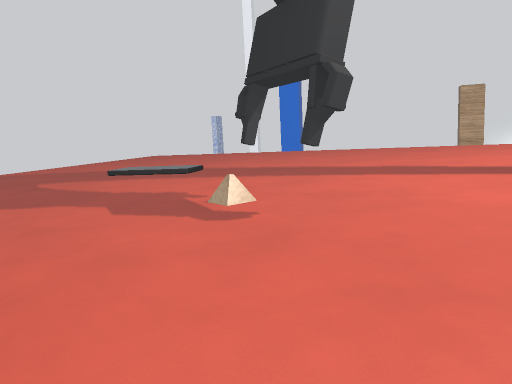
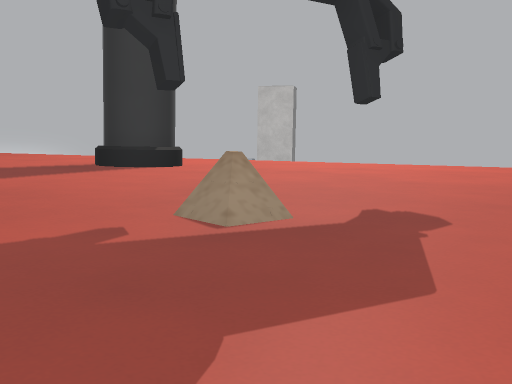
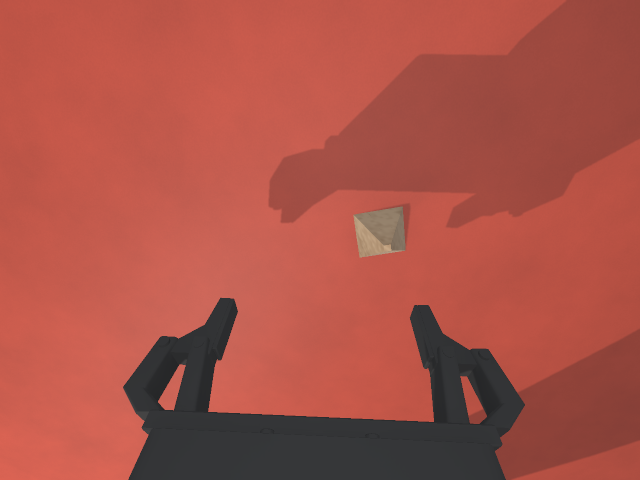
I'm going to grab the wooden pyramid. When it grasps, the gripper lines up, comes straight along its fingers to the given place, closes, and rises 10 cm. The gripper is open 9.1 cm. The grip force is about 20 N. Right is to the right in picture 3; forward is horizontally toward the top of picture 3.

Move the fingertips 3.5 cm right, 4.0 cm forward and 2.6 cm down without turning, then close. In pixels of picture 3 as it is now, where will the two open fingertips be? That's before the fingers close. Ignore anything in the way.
(305, 217) and (472, 222)

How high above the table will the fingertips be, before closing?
2.1 cm

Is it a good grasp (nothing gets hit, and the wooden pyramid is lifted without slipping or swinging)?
No

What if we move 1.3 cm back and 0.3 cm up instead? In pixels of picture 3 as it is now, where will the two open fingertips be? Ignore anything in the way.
(237, 327) and (410, 334)

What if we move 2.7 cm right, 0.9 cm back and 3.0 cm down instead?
(295, 289) and (439, 294)
